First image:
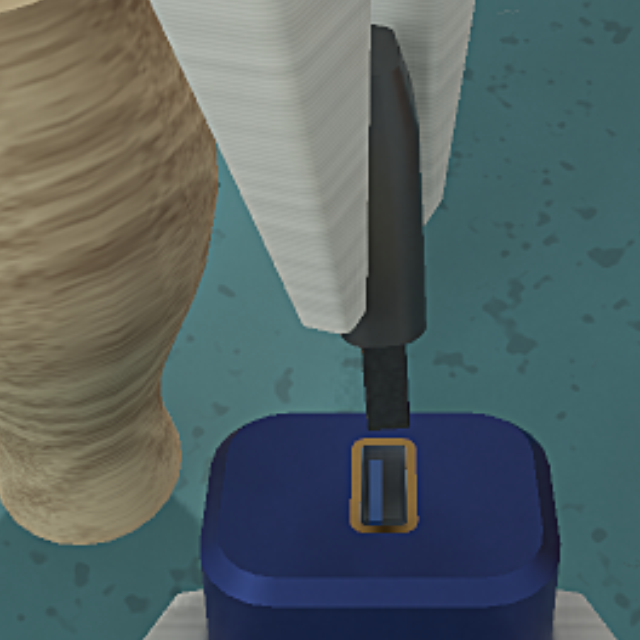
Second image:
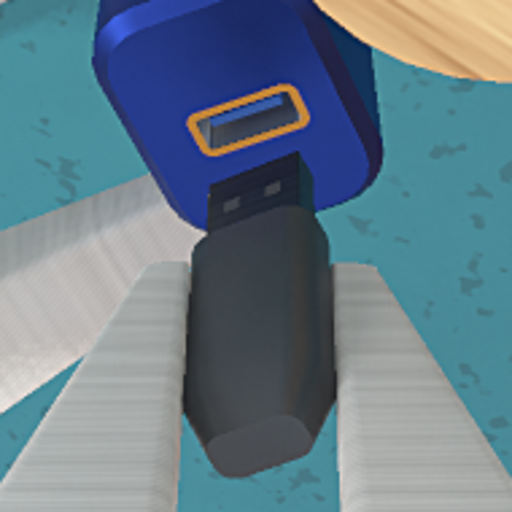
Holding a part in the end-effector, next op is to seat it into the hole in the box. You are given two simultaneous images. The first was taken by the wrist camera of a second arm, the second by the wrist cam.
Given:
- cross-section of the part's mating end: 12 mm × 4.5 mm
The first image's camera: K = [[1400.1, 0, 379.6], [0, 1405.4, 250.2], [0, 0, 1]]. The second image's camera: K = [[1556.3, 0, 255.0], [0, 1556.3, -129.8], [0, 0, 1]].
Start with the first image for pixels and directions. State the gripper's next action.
Swing the part's rear end 3 degrees right, pivoting on its leading end. Turn it 3 degrees clockwise, as seen from its rear end. Shift the part 1.5 mm towards the camera. Then guide it straight in.
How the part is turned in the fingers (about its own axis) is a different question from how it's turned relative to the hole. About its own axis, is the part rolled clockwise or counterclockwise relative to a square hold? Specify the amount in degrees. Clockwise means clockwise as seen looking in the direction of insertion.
26 degrees counterclockwise
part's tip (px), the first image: (385, 393)
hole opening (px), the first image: (383, 484)
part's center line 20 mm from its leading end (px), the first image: (376, 240)
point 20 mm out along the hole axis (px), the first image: (384, 344)
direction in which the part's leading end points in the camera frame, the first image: [0.05, 0.82, 0.57]
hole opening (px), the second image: (248, 120)
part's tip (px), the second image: (260, 180)
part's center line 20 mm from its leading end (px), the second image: (260, 295)
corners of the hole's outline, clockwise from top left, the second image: (194, 121), (287, 89), (302, 119), (210, 150)
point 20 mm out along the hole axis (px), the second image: (248, 229)
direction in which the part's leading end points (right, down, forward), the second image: [0.01, -0.45, 0.90]
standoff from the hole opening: 12.0 mm
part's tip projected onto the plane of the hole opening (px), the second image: (260, 117)
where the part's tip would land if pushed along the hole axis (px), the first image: (385, 474)
